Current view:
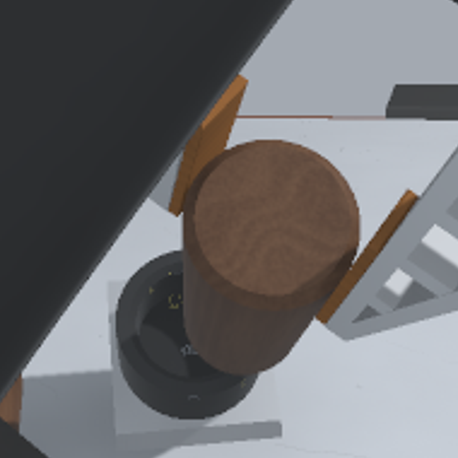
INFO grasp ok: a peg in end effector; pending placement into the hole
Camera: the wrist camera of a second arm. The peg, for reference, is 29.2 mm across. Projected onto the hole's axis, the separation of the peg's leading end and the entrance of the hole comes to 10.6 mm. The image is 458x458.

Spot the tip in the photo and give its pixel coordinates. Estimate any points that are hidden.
(241, 317)
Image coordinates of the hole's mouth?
(193, 319)
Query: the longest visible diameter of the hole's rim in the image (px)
115 px
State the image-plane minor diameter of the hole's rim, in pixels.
107 px
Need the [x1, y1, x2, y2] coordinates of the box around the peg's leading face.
[191, 268, 291, 367]
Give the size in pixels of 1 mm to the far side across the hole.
3.6
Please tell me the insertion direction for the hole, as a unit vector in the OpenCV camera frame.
[-0.03, 0.50, 0.86]
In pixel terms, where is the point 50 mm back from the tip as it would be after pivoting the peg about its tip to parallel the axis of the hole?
(263, 222)
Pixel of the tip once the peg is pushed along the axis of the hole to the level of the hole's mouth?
(238, 332)
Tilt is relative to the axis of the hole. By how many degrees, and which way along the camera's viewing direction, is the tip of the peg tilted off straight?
11° away from the camera
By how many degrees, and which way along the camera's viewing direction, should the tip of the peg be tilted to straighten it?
11° toward the camera
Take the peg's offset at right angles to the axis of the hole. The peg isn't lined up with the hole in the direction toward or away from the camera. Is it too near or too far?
Too near
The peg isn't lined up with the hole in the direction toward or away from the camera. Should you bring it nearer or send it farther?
Farther
